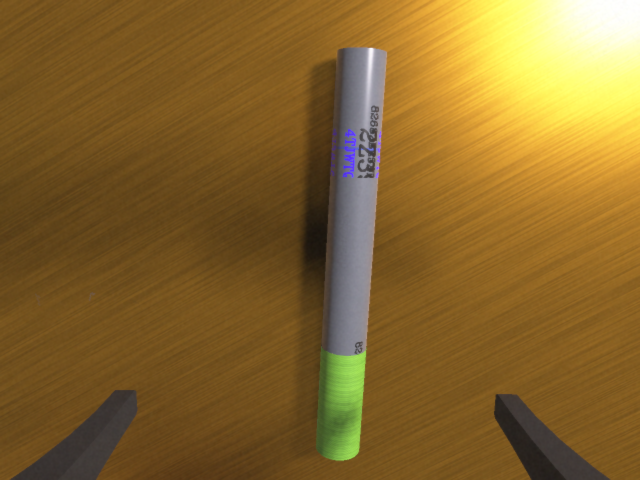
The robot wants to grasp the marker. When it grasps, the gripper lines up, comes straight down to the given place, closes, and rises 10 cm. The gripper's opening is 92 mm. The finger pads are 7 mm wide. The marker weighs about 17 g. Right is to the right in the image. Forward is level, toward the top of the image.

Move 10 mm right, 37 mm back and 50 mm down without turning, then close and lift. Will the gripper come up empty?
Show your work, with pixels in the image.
Open fingertips: [219, 423] and [468, 426]
Their height above the table: 8 mm
Way in: clear.
The fingers overlap it by 8 mm from their tips.
Width at the pads: 15 mm
Once gripped, the pads press on it about 5° from head-on.
Weight: about 17 g
Center of mass: [348, 265], 60 mm horizontally from the middle of where it's gripped
The pads can hold that.
Answer: No.
